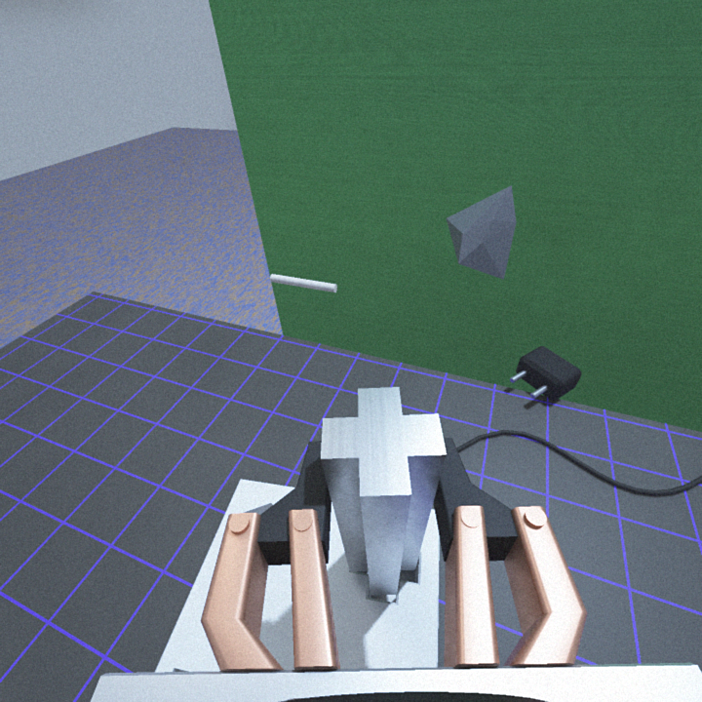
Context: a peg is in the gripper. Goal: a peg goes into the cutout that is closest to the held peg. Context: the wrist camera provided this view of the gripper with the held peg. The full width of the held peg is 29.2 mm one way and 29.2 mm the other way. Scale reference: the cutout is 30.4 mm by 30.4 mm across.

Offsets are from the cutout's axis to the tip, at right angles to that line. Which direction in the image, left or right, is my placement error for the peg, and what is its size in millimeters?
Left, 2.0 mm
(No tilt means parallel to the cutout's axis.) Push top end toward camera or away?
away
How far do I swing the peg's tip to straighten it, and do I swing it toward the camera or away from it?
4.6°, toward the camera
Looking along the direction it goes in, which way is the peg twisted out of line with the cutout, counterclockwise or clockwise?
It's twisted 10.8° counterclockwise out of line.
